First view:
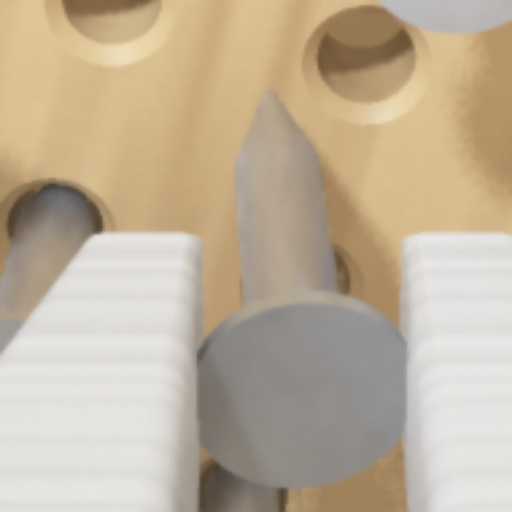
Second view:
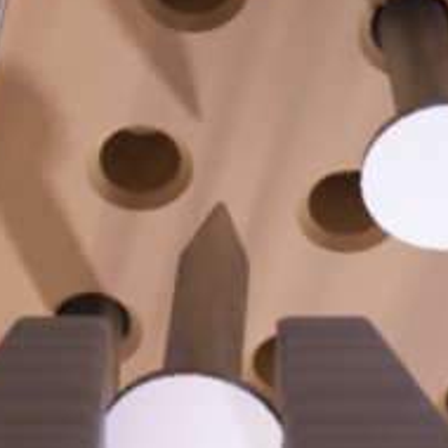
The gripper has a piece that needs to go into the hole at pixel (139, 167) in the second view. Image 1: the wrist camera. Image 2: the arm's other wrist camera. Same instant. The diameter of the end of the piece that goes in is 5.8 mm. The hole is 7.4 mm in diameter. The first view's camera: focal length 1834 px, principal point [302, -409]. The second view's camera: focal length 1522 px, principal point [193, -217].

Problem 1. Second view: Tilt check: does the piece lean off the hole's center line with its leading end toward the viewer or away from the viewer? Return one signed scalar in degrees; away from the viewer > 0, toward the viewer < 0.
5
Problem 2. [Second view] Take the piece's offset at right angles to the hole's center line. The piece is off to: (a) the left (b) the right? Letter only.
b
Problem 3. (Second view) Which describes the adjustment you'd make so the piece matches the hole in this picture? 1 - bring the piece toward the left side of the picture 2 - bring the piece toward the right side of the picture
1
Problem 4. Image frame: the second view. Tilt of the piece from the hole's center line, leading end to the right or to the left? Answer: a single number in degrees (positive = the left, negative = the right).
-5
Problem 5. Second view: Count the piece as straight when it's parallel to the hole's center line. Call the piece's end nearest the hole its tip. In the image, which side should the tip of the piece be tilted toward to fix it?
Left
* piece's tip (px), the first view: [269, 94]
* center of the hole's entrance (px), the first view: [367, 65]
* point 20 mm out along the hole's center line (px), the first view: [377, 217]
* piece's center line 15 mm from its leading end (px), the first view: [284, 230]
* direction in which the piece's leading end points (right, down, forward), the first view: [-0.08, -0.32, 0.94]
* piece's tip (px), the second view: [221, 205]
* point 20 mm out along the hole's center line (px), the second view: [131, 331]
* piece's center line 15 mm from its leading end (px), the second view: [208, 317]
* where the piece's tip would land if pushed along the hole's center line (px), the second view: [220, 170]
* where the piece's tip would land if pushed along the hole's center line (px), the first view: [270, 61]
